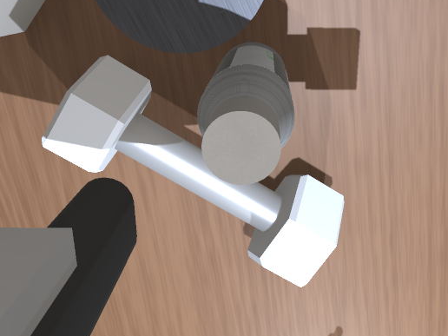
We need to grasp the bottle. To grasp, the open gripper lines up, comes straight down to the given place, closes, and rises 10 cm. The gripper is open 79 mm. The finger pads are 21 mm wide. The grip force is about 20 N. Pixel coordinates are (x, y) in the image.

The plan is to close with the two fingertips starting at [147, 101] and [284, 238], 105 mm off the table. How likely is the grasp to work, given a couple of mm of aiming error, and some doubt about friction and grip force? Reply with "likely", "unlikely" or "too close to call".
too close to call
